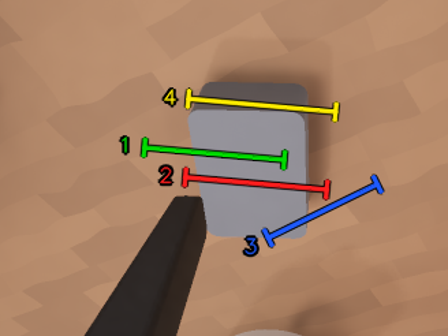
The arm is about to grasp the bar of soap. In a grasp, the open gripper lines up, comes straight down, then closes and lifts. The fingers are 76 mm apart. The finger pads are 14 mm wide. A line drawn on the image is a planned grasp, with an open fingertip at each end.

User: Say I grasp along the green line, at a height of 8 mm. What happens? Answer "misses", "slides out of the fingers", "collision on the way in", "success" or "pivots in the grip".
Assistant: collision on the way in
